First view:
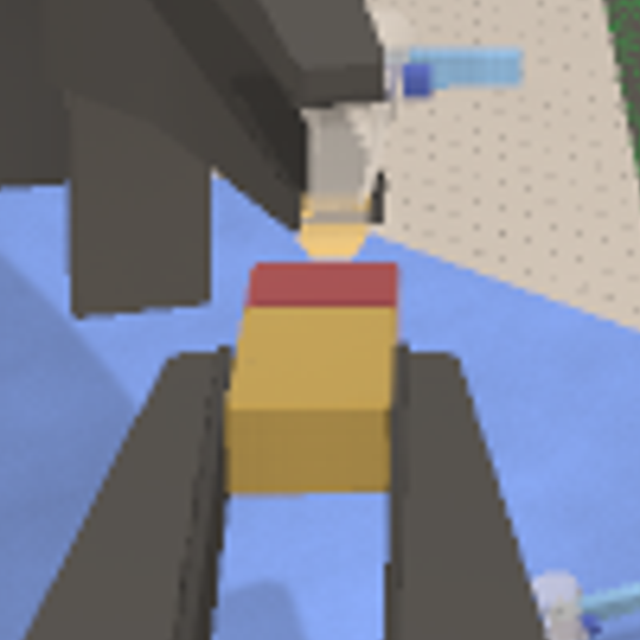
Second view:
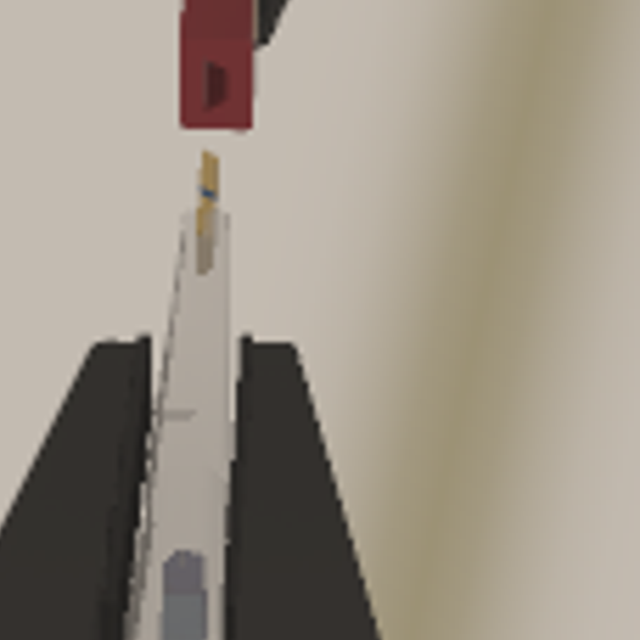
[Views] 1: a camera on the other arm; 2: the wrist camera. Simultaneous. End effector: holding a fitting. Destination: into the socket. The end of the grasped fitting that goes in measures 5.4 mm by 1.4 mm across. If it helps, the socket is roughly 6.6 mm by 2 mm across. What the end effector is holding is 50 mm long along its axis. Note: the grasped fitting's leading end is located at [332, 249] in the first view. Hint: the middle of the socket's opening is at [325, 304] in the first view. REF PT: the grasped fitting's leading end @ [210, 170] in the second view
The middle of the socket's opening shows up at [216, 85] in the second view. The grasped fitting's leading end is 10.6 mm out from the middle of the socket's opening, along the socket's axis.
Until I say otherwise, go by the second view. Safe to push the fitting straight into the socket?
Yes. It's lined up and straight, so slide it straight in.
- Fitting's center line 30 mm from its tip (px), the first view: [347, 118]
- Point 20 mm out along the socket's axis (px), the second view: [205, 251]
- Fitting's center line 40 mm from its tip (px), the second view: [184, 565]
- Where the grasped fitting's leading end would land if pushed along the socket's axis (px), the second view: [216, 85]
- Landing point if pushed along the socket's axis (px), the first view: [325, 304]
